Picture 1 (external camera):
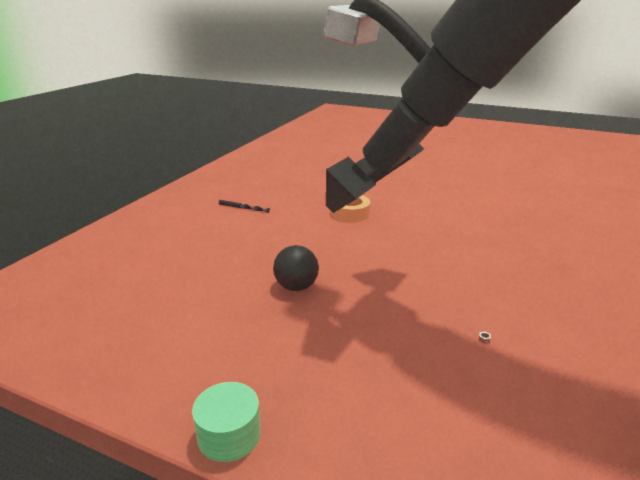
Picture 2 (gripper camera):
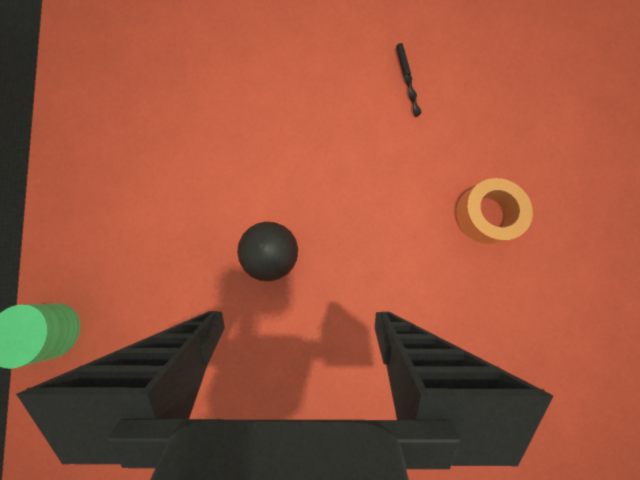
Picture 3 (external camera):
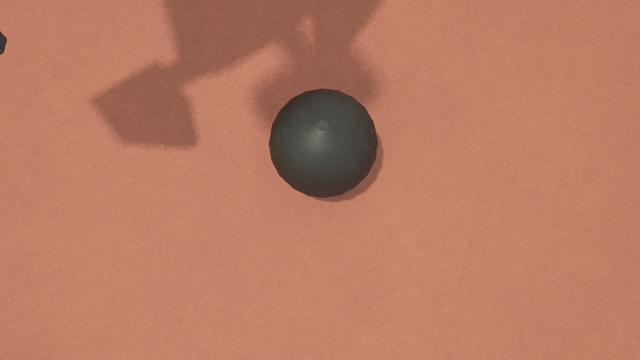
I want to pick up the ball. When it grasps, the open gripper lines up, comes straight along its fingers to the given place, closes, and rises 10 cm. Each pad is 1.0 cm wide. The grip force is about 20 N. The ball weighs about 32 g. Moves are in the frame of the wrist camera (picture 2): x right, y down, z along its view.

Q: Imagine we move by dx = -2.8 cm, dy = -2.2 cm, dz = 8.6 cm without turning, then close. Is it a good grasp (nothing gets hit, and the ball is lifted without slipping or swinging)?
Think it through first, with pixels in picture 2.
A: Open fingertips: [226, 259] and [316, 259]
Their height above the table: 2.3 cm
Way in: clear.
The fingers overlap it by 2.0 cm from their tips.
Width at the pads: 4.4 cm
Once gripped, the pads press on it about 15° from head-on.
Weight: about 32 g
Center of mass: [268, 251]
The pads can hold that.
Answer: Yes.

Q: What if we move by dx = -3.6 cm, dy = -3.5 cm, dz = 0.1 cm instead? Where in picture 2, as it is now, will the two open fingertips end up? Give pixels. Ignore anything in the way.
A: [149, 244] and [298, 244]

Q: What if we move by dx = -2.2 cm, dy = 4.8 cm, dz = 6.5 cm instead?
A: [224, 361] and [324, 361]
